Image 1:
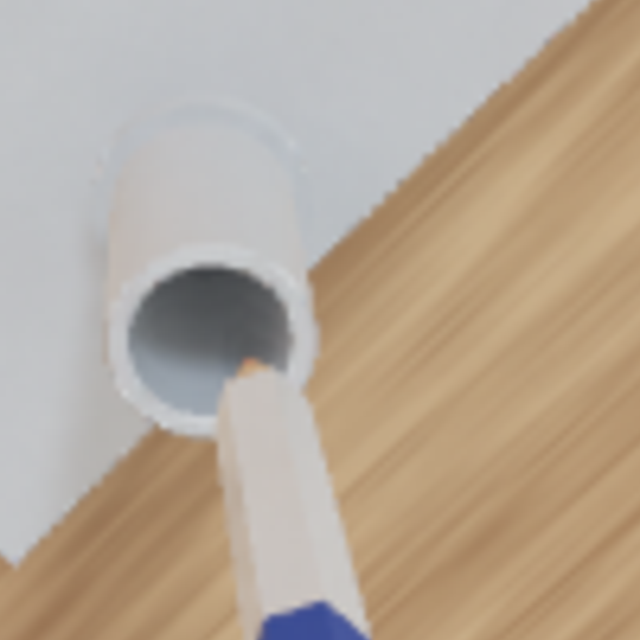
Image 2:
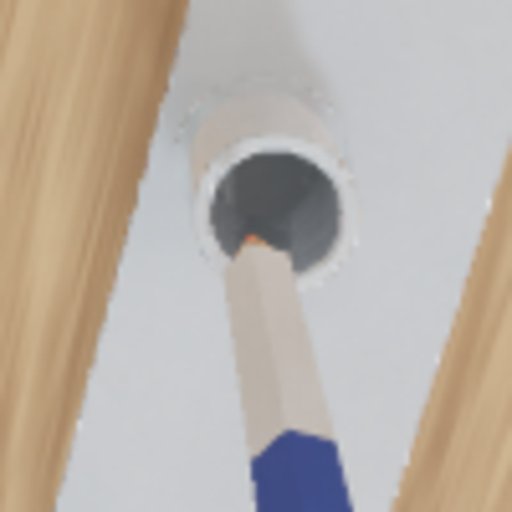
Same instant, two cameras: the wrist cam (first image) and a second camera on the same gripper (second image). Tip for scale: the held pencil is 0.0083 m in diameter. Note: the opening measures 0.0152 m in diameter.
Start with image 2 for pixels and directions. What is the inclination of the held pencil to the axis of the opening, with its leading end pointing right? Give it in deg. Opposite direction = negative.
-1.5

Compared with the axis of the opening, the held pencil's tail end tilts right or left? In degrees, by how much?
1.5° right

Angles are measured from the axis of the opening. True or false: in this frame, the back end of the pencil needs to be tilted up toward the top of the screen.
True

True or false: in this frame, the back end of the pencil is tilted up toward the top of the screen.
False

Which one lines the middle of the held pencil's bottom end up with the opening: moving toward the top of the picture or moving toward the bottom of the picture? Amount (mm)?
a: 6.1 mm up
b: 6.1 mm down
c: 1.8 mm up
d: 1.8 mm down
c

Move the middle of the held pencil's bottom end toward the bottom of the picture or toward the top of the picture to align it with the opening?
Up
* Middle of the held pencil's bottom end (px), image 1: (250, 363)
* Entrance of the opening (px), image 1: (210, 344)
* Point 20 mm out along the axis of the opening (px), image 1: (216, 429)
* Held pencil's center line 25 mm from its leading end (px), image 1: (268, 449)
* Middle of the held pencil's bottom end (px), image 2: (251, 239)
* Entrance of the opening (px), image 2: (276, 215)
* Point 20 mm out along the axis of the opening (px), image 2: (284, 249)
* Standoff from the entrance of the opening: 5.3 mm
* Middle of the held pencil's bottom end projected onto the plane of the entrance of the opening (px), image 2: (250, 230)
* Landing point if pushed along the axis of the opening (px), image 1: (248, 342)

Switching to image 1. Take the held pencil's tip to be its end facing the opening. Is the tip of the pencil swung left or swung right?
It's swung left.

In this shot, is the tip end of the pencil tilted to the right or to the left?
It's tilted to the left.
